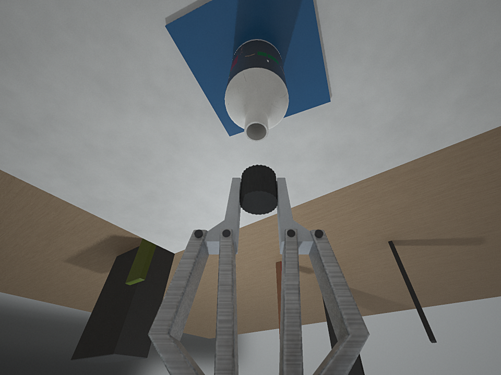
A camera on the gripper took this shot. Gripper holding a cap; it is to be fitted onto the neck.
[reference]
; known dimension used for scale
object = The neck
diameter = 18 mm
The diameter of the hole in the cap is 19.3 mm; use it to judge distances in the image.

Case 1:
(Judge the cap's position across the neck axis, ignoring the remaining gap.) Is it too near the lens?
No
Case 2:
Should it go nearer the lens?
Yes
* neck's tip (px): (256, 132)
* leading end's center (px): (258, 177)
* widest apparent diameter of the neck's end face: 24 px
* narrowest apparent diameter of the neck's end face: 21 px
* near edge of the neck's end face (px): (256, 121)
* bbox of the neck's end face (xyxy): [244, 121, 268, 142]
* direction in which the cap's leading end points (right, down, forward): [0.00, -0.74, 0.67]
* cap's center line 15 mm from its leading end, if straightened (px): (258, 193)
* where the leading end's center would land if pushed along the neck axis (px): (258, 153)
